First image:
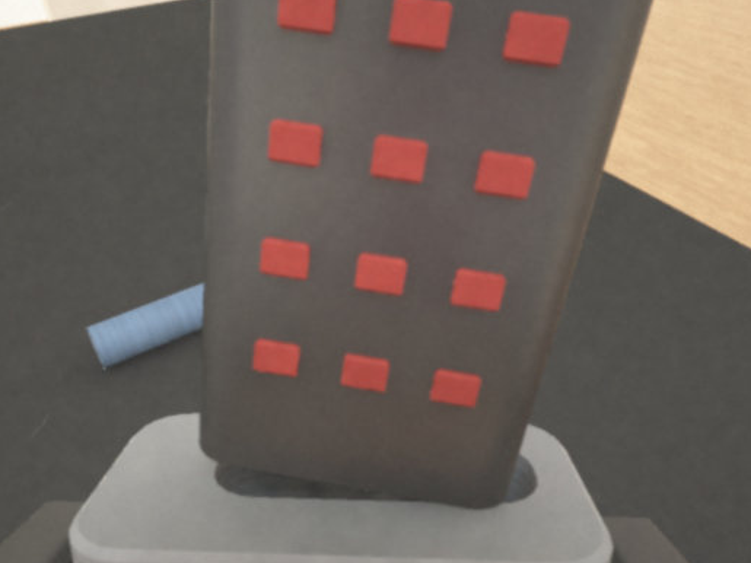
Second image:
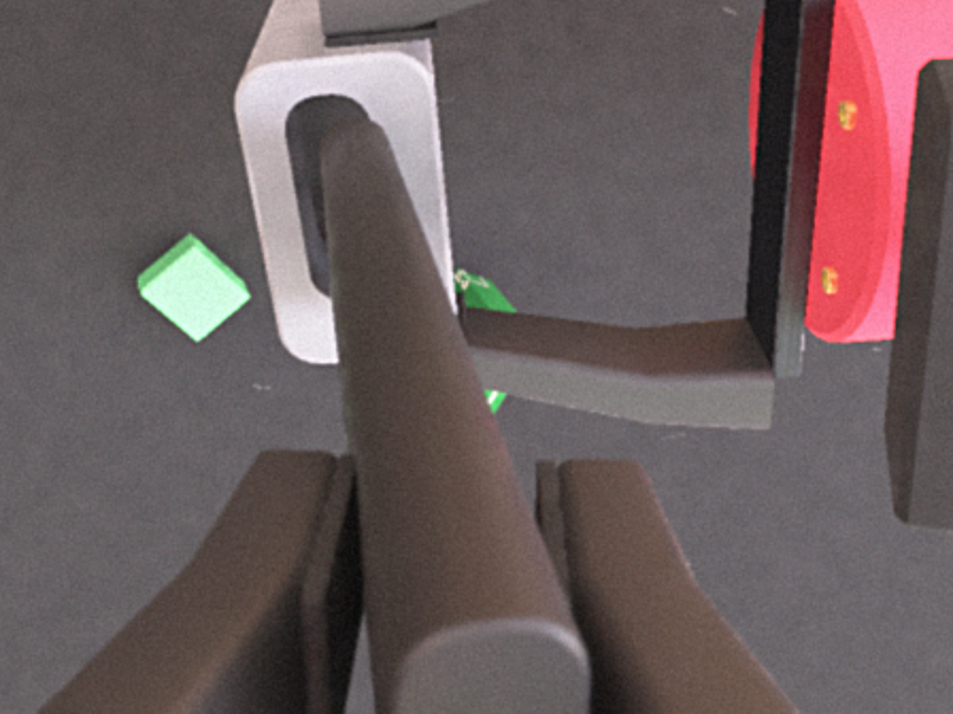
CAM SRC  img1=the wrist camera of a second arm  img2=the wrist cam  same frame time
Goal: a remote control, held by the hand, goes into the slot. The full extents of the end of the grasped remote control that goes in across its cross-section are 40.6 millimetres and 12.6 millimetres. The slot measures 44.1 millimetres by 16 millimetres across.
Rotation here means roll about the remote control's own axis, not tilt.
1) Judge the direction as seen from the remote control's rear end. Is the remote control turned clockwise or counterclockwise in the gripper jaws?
counterclockwise
